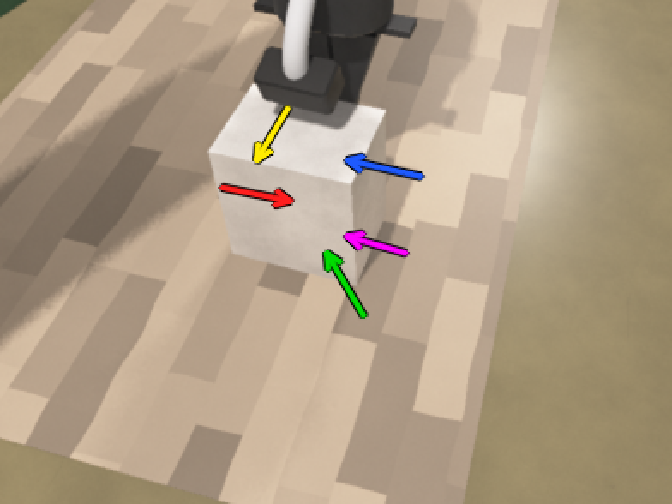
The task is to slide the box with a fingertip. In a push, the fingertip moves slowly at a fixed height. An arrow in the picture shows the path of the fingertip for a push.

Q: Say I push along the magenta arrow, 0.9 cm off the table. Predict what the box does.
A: It slides along with almost no turn.
